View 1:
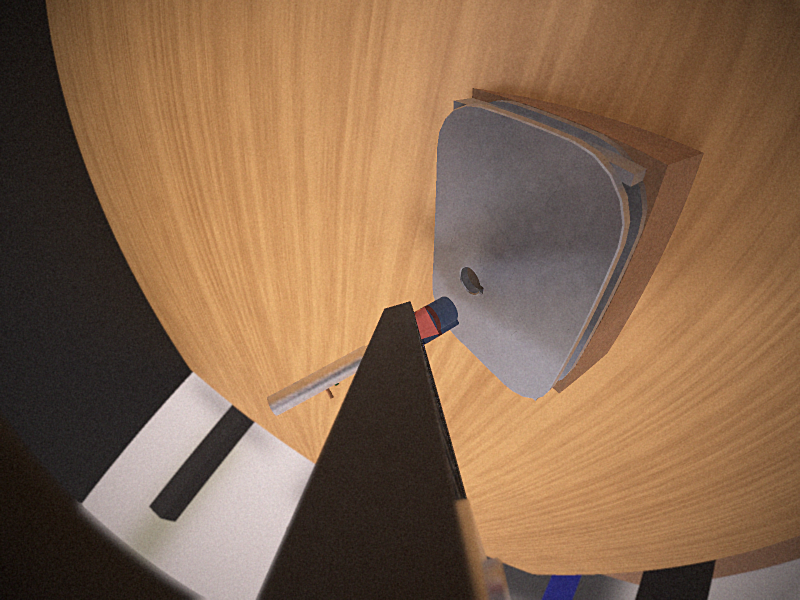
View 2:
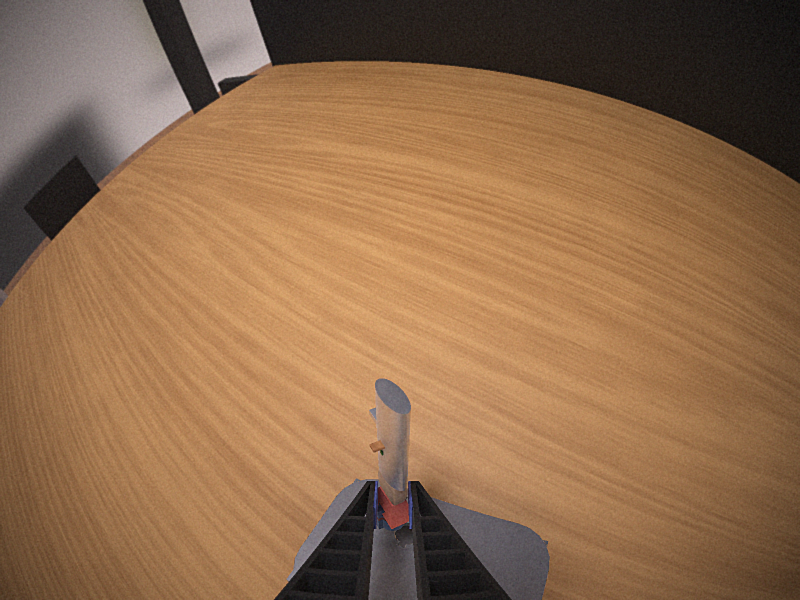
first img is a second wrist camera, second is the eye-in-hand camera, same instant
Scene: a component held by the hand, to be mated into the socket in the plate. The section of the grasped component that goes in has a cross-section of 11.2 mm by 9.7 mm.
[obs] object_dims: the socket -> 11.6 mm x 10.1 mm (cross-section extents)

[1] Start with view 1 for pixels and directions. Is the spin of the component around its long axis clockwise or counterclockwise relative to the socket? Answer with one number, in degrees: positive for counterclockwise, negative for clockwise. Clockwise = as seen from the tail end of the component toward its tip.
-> -38

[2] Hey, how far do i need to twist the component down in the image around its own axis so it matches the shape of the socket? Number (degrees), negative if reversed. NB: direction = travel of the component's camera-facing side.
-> -38

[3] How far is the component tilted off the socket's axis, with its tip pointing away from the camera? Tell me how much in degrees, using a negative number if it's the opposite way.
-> -3

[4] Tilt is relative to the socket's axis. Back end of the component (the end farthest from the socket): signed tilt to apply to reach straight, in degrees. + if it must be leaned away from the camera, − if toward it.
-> -3°

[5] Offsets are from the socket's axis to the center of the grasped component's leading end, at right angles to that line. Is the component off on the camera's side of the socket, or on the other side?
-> the other side

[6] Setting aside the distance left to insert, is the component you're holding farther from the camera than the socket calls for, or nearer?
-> Farther

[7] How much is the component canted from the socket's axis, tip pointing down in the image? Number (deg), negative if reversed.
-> -1

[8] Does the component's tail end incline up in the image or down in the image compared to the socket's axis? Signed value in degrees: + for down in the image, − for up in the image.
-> 1
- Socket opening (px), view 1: (469, 280)
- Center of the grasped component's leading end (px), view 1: (449, 308)
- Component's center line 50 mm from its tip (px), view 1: (321, 379)
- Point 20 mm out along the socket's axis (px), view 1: (424, 304)
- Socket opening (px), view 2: (407, 532)
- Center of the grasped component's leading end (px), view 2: (392, 520)
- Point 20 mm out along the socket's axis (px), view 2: (411, 511)
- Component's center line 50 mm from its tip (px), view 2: (392, 440)
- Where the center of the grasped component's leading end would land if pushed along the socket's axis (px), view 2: (391, 530)
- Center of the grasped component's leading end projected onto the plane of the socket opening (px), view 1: (471, 296)

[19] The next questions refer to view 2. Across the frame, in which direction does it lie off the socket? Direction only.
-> left

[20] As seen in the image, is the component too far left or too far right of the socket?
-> Too far left
